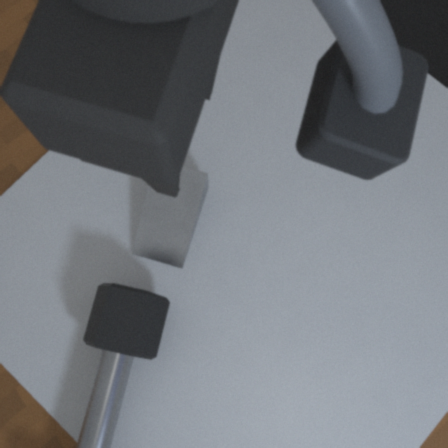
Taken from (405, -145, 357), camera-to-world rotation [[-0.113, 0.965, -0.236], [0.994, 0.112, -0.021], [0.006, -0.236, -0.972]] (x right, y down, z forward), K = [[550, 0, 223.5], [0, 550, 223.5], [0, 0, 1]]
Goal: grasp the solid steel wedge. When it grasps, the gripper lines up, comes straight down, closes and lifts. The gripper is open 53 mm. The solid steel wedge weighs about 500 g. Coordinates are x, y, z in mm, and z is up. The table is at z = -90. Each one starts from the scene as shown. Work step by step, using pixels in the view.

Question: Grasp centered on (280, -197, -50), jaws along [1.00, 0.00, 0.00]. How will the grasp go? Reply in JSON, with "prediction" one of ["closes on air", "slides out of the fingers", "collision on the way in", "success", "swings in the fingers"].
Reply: Open fingertips: (168, 217) and (177, 152)
Their height above the table: 40 mm
Way in: clear.
Between the pads: nothing. They close 3 mm short of it.
Answer: {"prediction": "closes on air"}

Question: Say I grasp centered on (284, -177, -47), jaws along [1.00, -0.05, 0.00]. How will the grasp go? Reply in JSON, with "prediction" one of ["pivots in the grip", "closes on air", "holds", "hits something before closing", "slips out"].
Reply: Open fingertips: (191, 224) and (203, 159)
Their height above the table: 43 mm
Way in: clear.
Between the pads: nothing. They close 6 mm short of it.
Answer: {"prediction": "closes on air"}
